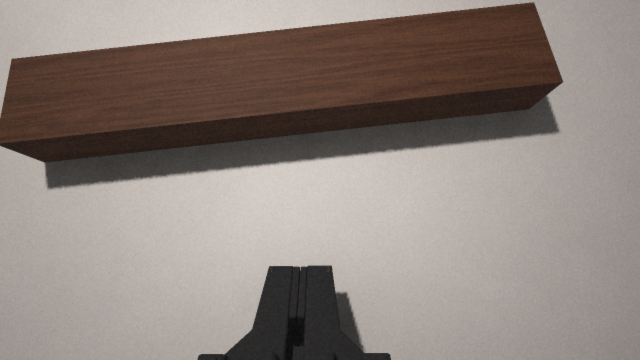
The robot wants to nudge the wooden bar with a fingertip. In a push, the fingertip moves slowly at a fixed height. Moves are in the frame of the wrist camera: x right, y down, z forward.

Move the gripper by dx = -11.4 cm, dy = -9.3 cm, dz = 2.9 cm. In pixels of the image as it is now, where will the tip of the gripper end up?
(60, 62)

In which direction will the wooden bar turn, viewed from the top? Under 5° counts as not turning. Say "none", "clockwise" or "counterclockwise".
clockwise
